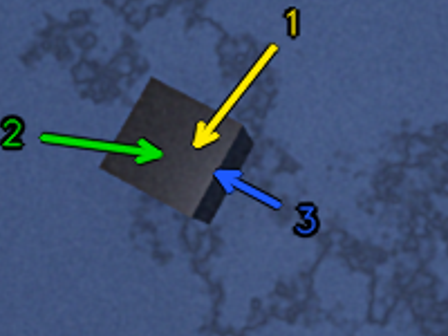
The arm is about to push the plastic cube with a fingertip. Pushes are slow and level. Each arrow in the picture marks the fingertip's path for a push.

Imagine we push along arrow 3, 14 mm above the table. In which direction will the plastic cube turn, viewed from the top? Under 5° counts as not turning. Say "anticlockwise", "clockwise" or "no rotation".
no rotation
